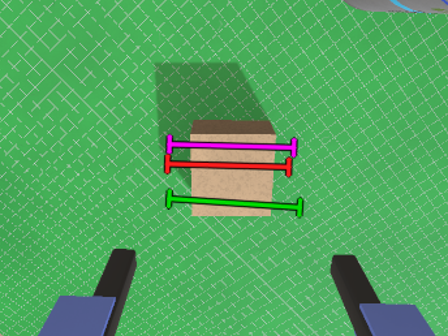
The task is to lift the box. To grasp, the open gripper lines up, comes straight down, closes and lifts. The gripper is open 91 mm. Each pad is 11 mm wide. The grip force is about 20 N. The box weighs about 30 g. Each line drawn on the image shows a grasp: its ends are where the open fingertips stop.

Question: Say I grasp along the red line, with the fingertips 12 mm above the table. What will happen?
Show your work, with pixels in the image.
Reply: Open fingertips: (167, 163) and (288, 167)
Way in: clear.
The fingers overlap it by 21 mm from their tips.
Width at the pads: 56 mm
Once gripped, the pads press on it head-on.
Weight: about 30 g
Center of mass: (231, 167), 1 mm horizontally from the middle of where it's gripped
The pads can hold that.
Answer: It's held firmly, and lifts cleanly.
